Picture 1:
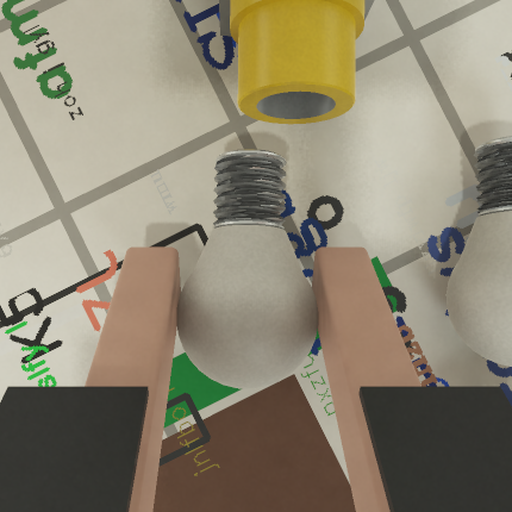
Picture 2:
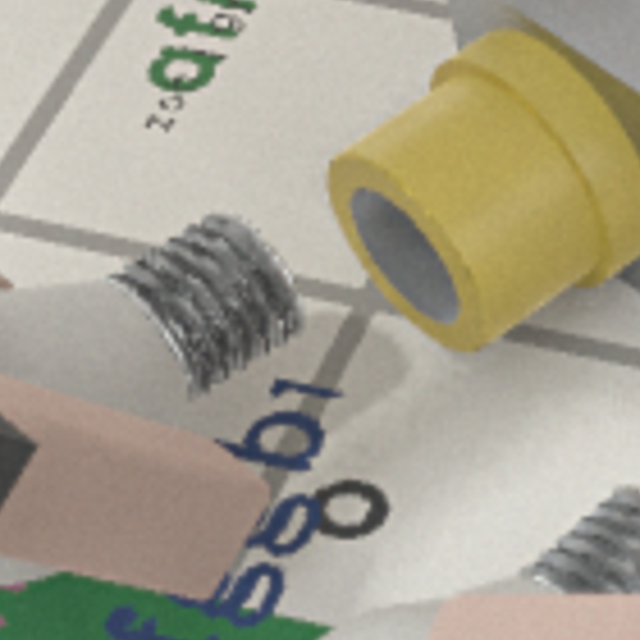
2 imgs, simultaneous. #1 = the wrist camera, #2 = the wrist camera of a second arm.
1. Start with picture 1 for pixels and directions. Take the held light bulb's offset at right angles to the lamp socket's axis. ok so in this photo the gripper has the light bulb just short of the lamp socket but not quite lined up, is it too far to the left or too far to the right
too far to the left
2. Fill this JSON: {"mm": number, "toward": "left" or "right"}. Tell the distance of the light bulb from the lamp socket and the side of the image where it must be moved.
{"mm": 10.4, "toward": "right"}
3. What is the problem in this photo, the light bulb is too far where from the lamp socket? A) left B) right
A
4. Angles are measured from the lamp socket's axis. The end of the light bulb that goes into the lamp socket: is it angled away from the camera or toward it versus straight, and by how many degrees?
Away from the camera, 3°
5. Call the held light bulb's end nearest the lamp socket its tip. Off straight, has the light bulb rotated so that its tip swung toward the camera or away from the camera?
Away from the camera
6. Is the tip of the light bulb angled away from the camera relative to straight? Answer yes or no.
yes
